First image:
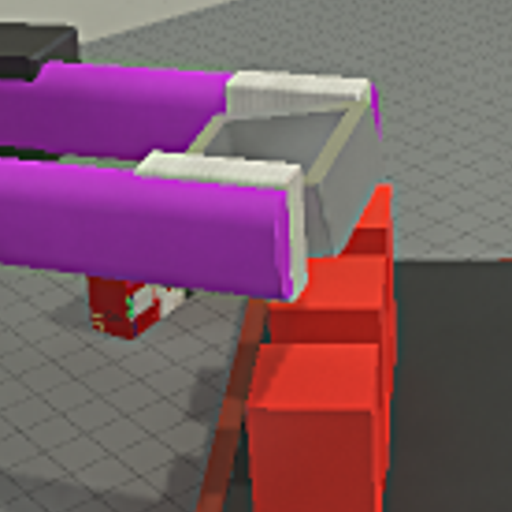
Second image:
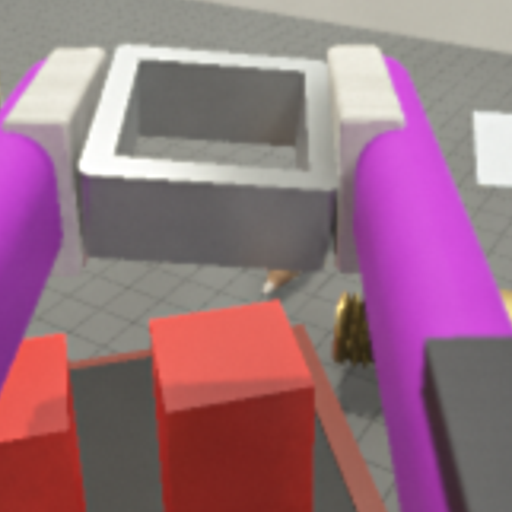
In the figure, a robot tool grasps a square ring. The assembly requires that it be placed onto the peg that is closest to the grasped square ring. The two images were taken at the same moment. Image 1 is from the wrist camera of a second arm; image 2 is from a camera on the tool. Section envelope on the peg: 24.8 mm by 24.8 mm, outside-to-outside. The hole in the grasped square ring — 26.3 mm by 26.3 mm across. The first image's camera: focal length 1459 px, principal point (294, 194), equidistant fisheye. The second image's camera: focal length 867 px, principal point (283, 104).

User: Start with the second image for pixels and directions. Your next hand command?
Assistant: Tilt the square ring's upper end 5 degrees to the left and 11 degrees away from the viewer, pivoting on its lower end. Turn it 14 degrees anticlockwise, as seen from its upper end. Move the square ring 2 mm to the right and 5 mm away from the viewer. Then push it straight on.
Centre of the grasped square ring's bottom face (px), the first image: (283, 215)
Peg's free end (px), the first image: (313, 375)
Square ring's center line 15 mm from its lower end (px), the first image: (263, 146)
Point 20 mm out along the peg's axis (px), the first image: (309, 288)
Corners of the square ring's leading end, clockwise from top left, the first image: (235, 178), (388, 166), (339, 257), (173, 266)
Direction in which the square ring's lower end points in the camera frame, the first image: [0.25, 0.87, 0.43]
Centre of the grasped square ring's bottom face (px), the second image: (212, 190)
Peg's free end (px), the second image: (227, 351)
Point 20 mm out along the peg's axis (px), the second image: (224, 253)
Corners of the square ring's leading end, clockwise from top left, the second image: (119, 121), (316, 136), (325, 275), (81, 258)
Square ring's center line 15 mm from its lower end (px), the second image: (217, 110)
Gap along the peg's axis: 35 mm
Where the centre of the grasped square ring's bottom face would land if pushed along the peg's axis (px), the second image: (219, 370)
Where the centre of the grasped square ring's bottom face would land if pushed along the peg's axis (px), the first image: (292, 369)
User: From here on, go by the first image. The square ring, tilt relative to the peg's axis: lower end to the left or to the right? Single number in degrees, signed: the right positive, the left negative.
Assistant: 12
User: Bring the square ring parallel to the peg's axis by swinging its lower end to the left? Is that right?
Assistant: Yes
